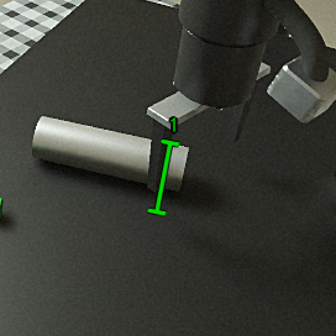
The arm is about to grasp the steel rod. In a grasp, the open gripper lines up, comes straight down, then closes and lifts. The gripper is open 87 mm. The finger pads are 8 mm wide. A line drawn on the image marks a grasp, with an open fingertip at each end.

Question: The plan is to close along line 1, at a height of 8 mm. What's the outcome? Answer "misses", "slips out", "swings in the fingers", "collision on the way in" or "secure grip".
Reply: swings in the fingers
